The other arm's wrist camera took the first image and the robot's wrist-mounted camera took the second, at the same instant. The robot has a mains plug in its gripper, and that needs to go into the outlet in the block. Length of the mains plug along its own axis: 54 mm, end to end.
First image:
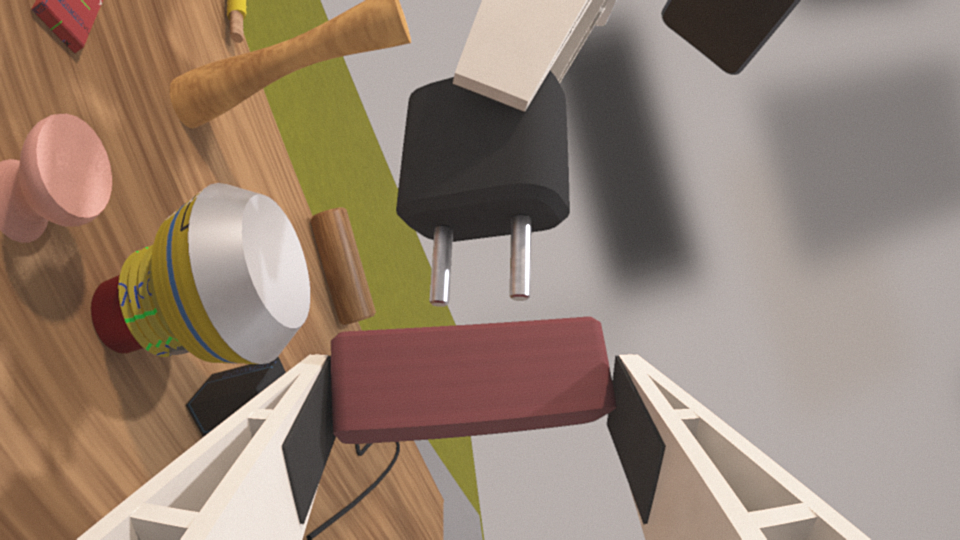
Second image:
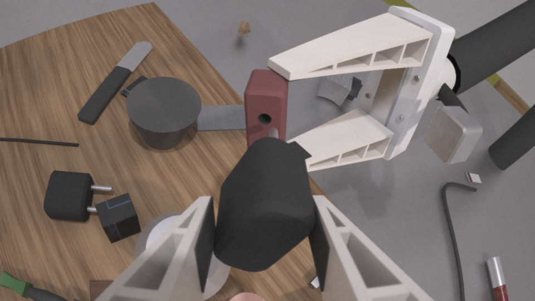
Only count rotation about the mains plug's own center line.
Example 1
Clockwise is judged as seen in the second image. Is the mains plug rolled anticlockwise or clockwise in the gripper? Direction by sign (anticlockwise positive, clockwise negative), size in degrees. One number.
-32
